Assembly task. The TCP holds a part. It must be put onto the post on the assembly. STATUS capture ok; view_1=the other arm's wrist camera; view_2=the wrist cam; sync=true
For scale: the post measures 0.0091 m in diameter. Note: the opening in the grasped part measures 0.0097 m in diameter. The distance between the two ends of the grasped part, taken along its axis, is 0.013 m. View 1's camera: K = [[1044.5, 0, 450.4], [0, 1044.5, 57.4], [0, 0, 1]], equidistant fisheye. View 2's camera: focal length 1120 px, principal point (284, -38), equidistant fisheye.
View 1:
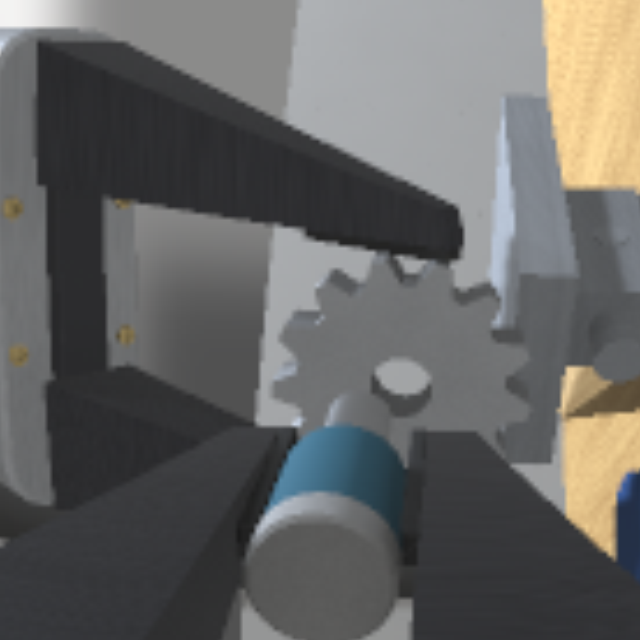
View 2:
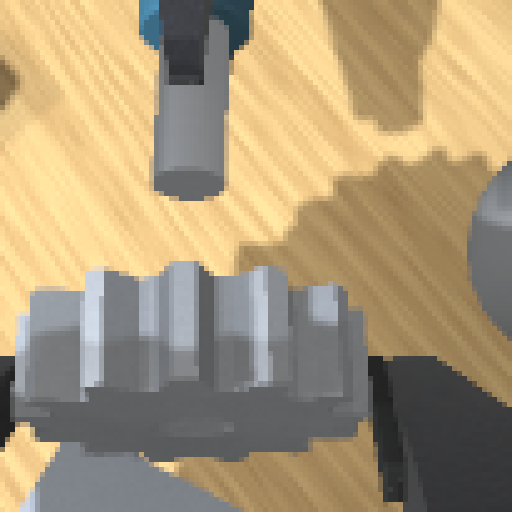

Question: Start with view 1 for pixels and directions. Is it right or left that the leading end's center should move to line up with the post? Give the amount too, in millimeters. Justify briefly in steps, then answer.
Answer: Leading end at (400, 388), post at (360, 420)
Gap along the axis ≈ 16.1 mm
Pushed straight on, it lands at (395, 423)
Its miss has a component of 35.1 px right
Scale that way ≈ 7.1 px/mm
Offset = 35.1 / 7.1 = 4.9 mm
=> left, 4.9 mm
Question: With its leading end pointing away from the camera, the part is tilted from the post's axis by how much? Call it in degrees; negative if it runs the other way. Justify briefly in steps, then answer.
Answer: Leading end at (400, 388)
10 mm back along its center line: (403, 372)
If it were straight, that would be at (403, 370)
The difference has a component of 2.0 px away from the camera
At about 5.7 px/mm, that's 2.0 / 5.7 = 0.4 mm
Its tail end leans asin(0.4 / 10) = 2° that way, so its leading end points toward the camera
=> -2
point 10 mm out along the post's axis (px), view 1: (365, 398)
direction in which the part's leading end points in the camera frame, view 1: [0.00, -0.04, -1.00]
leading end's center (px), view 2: (190, 324)
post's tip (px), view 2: (188, 184)
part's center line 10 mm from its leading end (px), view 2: (191, 405)
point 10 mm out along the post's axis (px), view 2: (185, 261)
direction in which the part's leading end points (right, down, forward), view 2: [-0.04, -0.80, 0.60]
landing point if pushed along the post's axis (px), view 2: (194, 201)
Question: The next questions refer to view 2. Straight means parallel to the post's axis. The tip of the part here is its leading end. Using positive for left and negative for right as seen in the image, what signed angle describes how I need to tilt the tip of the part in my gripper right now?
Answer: -2°
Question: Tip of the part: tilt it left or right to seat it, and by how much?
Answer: Right by 2°
